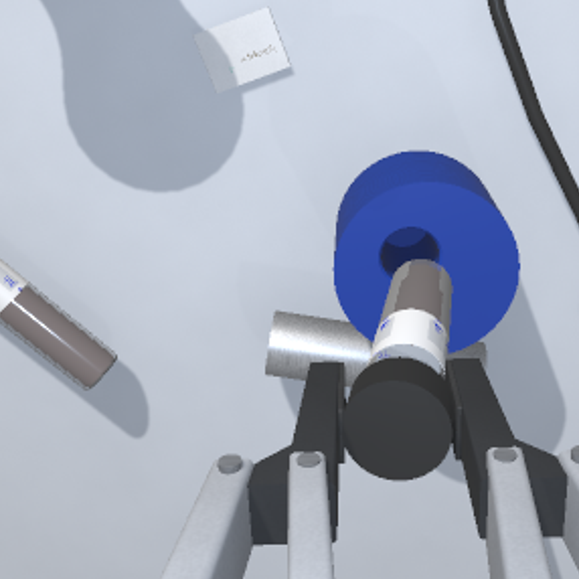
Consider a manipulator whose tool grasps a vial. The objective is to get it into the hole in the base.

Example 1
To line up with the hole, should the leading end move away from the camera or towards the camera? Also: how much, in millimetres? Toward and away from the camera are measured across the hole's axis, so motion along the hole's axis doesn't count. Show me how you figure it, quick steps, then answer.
Leading end at [421, 287], hole at [410, 257]
Gap along the axis ≈ 27.5 mm
Pushed straight in, it lands at [415, 259]
Its miss has a component of 3.1 px away from the camera
Scale that way ≈ 2.56 px/mm
Offset = 3.1 / 2.56 = 1.2 mm
So: Towards, 1.2 mm
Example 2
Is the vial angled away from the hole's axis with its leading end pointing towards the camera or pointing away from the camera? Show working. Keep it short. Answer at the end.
Leading end at [421, 287]
50 mm back along its center line: [411, 345]
If it were straight, that would be at [436, 353]
The difference has a component of 12.6 px towards the camera
At about 3.25 px/mm, that's 12.6 / 3.25 = 3.9 mm
Its tail end leans asin(3.9 / 50) = 4° that way, so its leading end points away from the camera
So: Away
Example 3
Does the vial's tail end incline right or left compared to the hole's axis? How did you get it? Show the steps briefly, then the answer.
Leading end at [421, 287]
50 mm back along its center line: [411, 345]
If it were straight, that would be at [436, 353]
The difference has a component of 22.2 px left
At about 3.61 px/mm, that's 22.2 / 3.61 = 6.1 mm
Its tail end leans asin(6.1 / 50) = 7° that way, so its leading end points right
So: Left
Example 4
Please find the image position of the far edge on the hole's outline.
[416, 284]
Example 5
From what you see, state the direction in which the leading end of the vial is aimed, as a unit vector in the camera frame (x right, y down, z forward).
[0.12, -0.30, 0.95]
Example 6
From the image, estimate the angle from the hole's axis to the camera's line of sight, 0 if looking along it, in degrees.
20°
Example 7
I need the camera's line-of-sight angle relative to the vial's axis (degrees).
19°
